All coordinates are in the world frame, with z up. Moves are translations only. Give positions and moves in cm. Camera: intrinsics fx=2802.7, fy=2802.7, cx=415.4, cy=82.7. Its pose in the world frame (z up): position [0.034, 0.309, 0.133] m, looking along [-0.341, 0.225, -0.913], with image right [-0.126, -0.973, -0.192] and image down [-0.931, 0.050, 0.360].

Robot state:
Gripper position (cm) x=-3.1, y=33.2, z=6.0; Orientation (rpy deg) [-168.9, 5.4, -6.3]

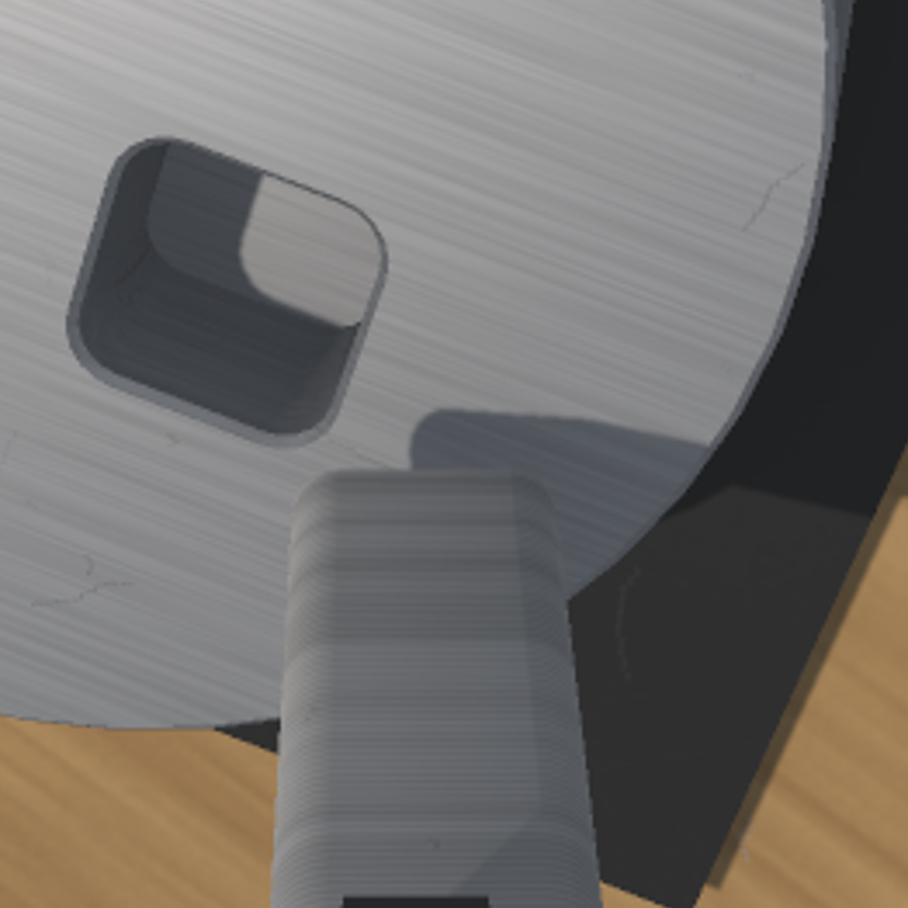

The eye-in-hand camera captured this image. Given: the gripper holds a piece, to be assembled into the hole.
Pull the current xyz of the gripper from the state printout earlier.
x=-3.1, y=33.2, z=6.0

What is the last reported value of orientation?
[-168.9, 5.4, -6.3]

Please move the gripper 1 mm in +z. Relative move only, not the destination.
x=0.0, y=0.0, z=0.1
